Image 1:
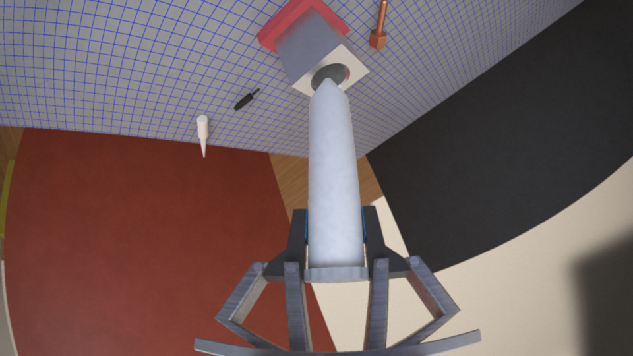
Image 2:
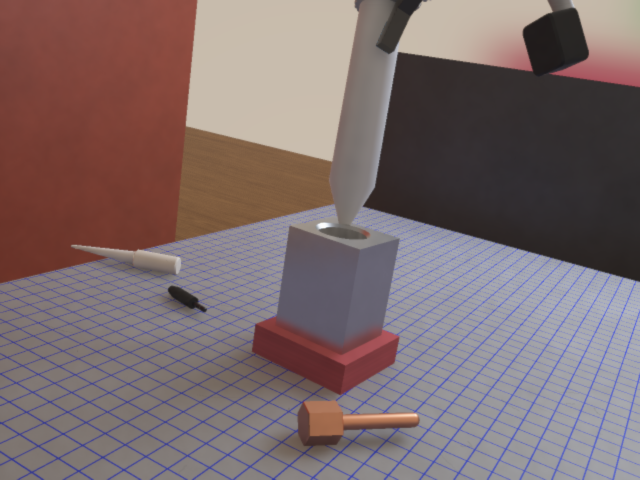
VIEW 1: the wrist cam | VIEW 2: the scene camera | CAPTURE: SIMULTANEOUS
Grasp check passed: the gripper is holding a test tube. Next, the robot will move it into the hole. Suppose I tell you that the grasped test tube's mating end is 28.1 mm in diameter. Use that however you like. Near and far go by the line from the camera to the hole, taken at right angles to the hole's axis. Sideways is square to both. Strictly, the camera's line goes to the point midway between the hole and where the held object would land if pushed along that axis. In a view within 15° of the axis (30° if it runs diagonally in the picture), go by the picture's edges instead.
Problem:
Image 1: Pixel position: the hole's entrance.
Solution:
(330, 79)

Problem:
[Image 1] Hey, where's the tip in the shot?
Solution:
(327, 81)

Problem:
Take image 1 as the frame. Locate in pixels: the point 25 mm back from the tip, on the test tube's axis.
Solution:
(329, 103)

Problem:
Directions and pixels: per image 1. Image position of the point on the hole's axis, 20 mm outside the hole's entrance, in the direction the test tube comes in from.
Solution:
(340, 96)

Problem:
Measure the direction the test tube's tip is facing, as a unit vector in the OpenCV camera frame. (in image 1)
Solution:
[-0.01, -0.88, 0.47]

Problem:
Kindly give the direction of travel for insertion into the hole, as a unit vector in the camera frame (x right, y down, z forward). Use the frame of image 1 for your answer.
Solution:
[-0.33, -0.88, 0.34]

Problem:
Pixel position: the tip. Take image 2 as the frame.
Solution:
(344, 224)

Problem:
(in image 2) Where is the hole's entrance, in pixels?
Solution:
(343, 231)

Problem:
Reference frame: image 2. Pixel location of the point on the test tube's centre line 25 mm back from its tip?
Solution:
(351, 184)

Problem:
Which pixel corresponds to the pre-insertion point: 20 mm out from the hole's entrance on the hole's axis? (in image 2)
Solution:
(348, 198)

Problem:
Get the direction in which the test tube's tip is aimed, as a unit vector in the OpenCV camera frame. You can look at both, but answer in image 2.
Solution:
[-0.17, 0.98, -0.08]

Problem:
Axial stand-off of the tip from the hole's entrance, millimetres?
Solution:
3.2 mm

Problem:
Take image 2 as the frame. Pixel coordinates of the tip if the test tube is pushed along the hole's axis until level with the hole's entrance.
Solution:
(343, 229)

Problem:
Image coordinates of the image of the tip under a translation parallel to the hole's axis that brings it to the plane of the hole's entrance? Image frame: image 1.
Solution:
(326, 78)

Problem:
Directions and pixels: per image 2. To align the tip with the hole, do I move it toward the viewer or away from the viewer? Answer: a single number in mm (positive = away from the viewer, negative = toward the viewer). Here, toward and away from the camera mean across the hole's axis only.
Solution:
-4.0

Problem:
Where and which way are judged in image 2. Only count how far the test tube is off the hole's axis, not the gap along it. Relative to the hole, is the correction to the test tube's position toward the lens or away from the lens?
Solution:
Toward the lens

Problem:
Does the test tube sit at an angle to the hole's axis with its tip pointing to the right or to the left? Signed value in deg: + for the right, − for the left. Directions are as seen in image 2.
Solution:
-0.4

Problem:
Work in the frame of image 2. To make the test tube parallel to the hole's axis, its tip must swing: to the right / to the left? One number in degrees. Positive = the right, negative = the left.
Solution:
0.4

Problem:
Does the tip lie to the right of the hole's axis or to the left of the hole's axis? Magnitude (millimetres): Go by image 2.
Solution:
0.2 mm right

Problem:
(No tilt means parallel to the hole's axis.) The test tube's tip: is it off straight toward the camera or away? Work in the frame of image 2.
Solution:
Toward, by 20.2°.

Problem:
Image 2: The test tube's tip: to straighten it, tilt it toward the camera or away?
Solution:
Away, by 20.2°.

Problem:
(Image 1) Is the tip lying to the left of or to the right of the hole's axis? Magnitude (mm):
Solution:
2.9 mm left
